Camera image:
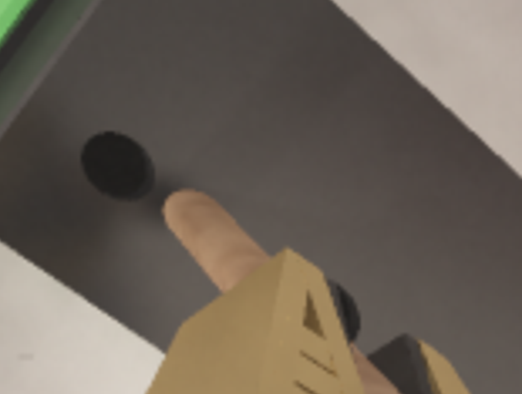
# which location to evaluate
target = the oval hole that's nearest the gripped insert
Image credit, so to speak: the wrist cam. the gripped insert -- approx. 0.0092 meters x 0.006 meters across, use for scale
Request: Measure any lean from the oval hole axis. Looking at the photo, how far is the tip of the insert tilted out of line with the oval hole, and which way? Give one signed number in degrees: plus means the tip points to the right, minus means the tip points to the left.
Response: 5°
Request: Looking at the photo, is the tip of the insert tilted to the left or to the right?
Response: To the right.
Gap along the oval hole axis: 2.4 mm
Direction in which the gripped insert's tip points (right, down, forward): [-0.18, -0.38, 0.91]
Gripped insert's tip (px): (195, 217)
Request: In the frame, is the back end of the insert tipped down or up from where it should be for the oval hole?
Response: down
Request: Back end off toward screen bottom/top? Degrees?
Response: Toward screen bottom, 6°
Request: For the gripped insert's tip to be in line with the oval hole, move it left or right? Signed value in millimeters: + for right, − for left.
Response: -9.1
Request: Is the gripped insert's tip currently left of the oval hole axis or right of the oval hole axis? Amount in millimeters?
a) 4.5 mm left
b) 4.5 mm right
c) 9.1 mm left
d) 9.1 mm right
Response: d
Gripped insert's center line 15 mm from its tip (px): (243, 271)
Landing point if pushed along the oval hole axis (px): (187, 212)
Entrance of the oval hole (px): (118, 166)
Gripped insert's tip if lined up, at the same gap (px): (126, 171)
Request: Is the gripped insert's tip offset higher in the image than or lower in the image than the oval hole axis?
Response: Lower
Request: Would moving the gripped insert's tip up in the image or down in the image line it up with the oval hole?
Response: Up
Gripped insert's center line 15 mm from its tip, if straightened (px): (255, 256)
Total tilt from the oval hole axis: 8°
